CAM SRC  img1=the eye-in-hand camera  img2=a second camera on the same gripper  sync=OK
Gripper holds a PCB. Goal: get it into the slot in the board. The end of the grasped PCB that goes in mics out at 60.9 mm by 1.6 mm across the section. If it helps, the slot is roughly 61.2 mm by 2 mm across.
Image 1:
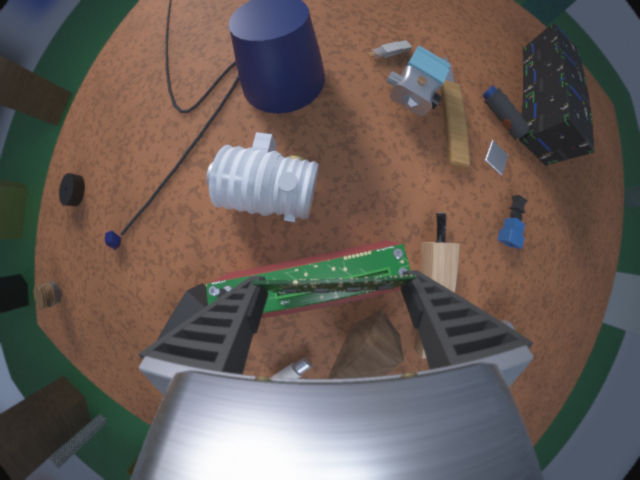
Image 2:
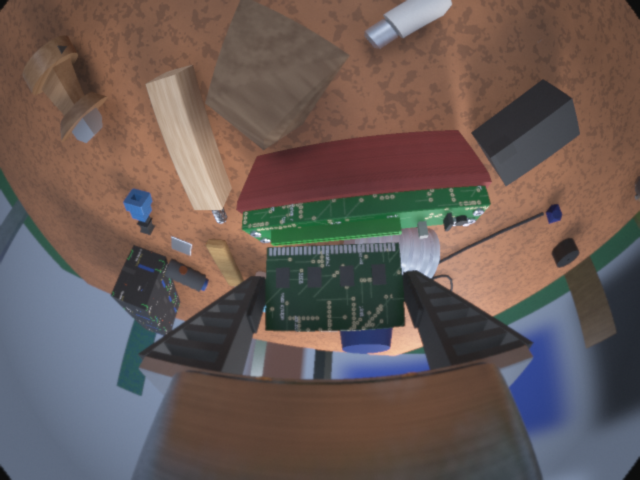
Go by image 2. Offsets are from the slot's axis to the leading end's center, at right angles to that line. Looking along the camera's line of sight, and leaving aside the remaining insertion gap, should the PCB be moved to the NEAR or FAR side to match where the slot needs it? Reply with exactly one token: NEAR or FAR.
FAR
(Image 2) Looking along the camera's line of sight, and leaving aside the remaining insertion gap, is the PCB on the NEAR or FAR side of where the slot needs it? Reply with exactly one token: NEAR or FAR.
NEAR
